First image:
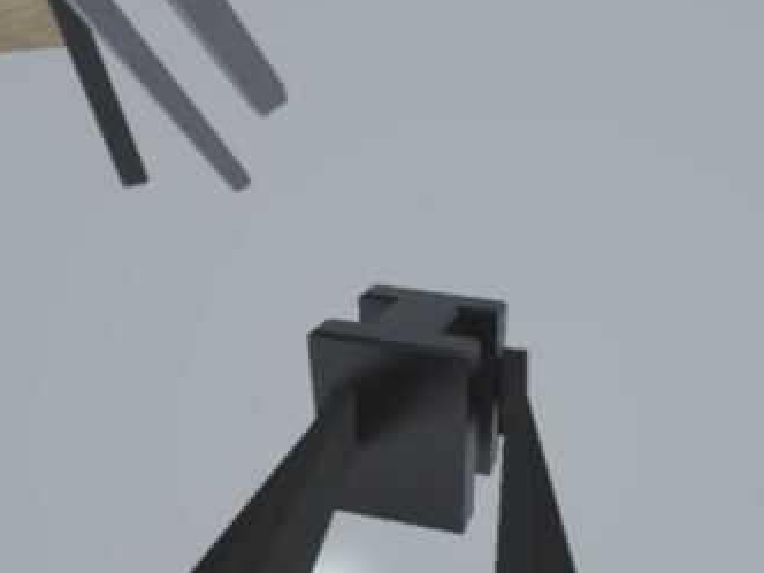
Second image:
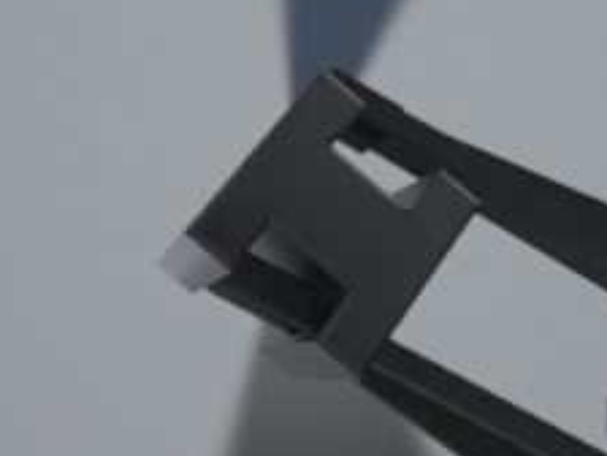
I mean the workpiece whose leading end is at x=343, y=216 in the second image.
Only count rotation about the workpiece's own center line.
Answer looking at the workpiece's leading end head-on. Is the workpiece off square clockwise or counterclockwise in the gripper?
Clockwise
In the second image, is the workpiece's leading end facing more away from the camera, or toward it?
Toward
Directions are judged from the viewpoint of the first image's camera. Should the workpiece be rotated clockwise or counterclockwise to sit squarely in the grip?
Counterclockwise
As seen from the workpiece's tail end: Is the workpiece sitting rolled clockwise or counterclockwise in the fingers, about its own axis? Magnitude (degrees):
12° counterclockwise
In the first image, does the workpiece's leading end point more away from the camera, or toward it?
Toward
